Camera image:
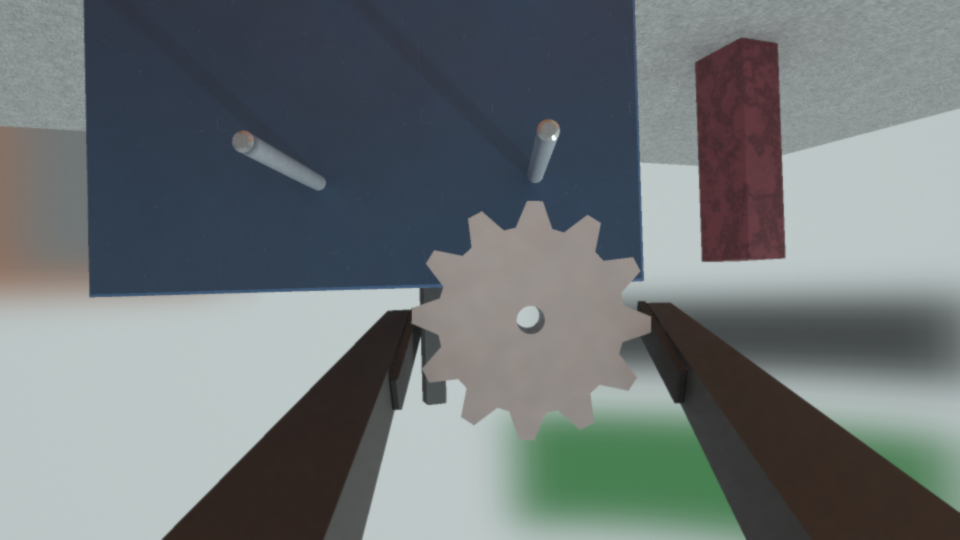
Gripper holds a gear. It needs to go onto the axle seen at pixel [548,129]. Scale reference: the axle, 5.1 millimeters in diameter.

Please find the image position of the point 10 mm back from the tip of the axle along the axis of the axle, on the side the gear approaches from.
x=552, y=116
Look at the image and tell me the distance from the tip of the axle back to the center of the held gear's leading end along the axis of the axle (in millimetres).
0.2 mm
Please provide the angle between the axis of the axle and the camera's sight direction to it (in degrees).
15.8°
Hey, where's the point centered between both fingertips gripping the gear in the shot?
x=527, y=317
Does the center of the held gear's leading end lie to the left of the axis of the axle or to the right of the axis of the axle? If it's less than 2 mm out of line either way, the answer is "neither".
left
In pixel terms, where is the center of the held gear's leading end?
x=526, y=315
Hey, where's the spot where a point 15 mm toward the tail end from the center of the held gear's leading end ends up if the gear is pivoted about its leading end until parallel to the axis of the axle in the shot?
x=530, y=319
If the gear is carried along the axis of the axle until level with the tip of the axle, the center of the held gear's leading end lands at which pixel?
x=526, y=315
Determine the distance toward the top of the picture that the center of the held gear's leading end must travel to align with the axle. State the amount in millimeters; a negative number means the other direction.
41.9
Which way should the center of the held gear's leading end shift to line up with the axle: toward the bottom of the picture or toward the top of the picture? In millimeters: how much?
up, 41.9 mm
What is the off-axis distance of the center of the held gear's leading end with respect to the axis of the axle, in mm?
42.2 mm
